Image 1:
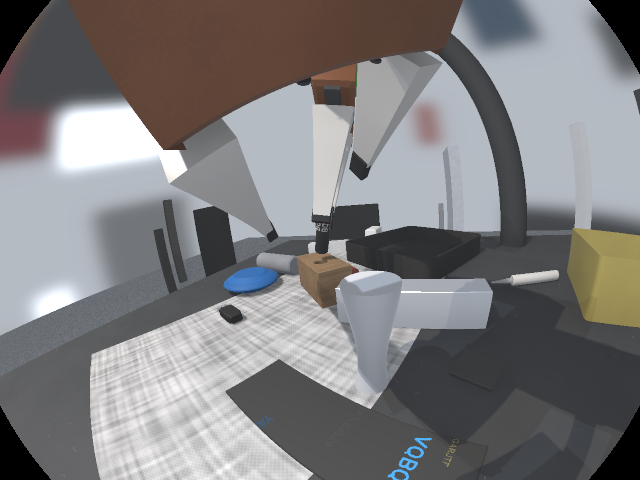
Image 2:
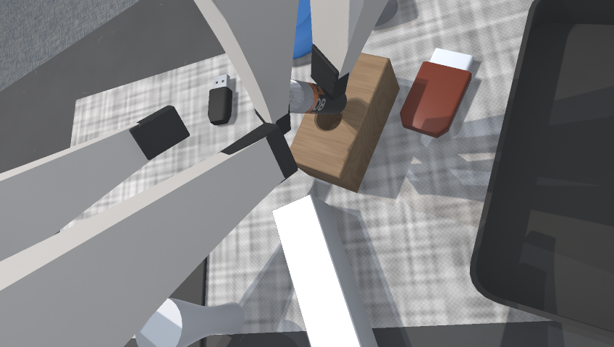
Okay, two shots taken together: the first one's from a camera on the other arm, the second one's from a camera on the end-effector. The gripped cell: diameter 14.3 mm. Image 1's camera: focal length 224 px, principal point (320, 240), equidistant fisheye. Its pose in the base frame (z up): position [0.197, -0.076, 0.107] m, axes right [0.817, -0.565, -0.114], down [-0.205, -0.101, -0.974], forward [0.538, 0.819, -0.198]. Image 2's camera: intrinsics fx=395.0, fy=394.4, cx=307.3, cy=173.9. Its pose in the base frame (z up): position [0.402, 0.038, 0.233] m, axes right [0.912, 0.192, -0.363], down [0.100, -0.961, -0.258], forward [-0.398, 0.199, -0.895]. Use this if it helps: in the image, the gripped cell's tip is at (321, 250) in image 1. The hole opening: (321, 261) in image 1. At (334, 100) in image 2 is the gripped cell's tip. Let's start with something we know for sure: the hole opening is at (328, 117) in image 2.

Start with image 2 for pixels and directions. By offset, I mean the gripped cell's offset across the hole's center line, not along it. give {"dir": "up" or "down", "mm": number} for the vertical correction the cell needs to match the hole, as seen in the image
{"dir": "down", "mm": 4}
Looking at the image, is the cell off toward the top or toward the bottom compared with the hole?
It's off toward the top of the image.
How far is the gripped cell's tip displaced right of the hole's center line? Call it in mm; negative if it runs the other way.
7
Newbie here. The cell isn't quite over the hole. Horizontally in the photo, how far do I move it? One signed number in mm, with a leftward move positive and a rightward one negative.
+7 mm
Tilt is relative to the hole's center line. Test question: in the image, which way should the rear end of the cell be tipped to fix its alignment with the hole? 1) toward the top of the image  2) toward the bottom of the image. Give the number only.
1
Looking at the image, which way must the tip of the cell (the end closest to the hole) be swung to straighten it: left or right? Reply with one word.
left
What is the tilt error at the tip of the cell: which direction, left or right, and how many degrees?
Right, 7°
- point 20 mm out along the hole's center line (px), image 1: (318, 243)
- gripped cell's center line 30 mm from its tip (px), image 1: (323, 226)
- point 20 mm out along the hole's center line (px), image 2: (316, 102)
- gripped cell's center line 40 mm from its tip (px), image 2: (299, 97)
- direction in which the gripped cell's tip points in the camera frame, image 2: [0.45, -0.12, 0.88]
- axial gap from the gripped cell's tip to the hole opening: 10 mm
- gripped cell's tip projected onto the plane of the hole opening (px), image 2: (340, 108)
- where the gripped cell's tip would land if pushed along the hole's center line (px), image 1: (322, 259)
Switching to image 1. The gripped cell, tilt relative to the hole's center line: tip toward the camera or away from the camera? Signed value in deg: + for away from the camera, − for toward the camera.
21
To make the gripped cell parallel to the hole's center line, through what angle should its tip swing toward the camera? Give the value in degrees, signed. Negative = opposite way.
21
